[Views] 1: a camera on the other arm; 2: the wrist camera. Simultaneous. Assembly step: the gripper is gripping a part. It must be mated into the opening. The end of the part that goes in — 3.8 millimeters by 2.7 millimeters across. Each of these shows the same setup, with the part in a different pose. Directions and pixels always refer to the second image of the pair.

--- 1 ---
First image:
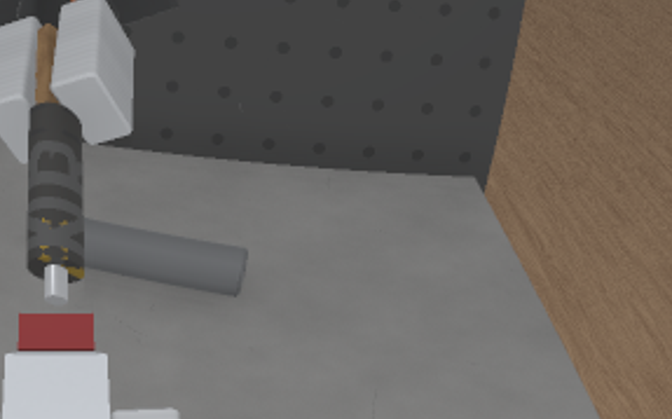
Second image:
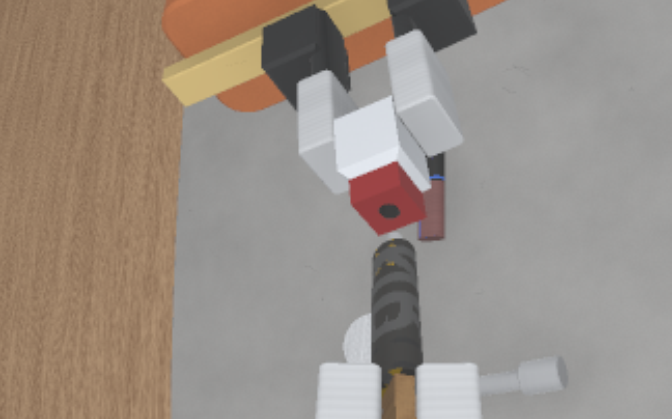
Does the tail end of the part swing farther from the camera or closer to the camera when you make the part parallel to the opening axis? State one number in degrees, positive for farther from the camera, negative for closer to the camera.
11
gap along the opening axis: 6.7 mm

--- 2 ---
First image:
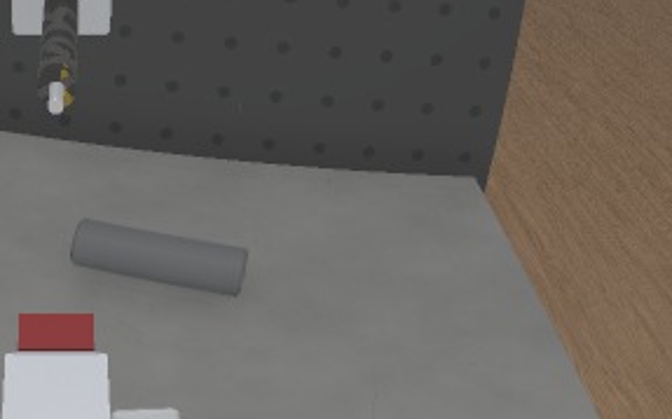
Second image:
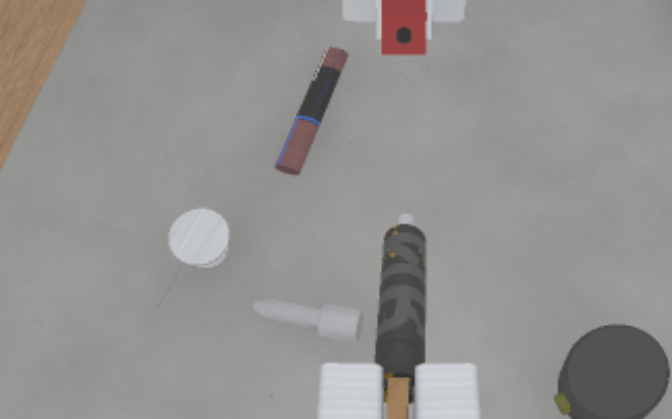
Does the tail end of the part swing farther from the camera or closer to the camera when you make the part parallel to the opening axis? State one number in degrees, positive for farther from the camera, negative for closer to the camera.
0
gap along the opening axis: 53.5 mm

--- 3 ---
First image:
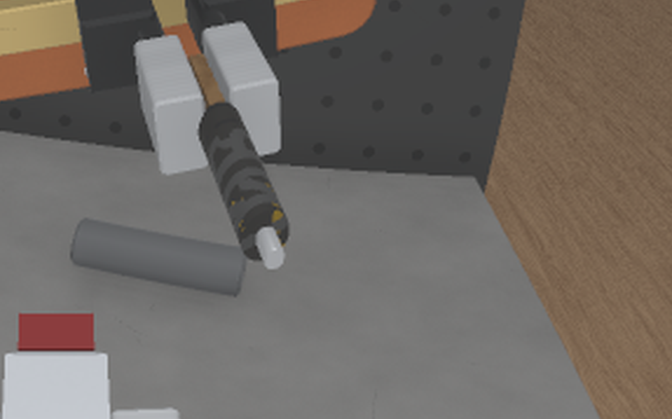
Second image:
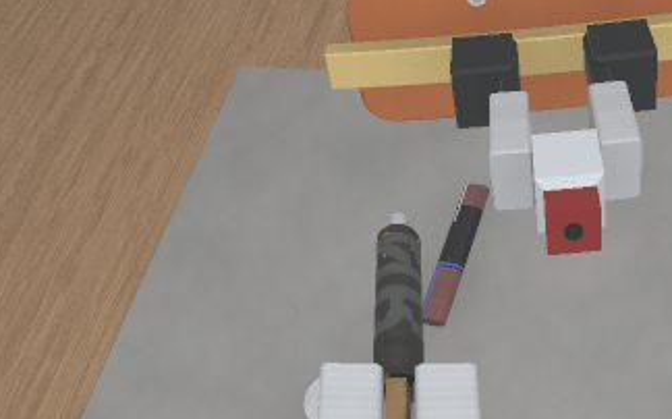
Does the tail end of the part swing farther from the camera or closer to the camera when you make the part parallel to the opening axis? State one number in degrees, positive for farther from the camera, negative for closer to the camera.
-7
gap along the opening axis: 4.6 mm
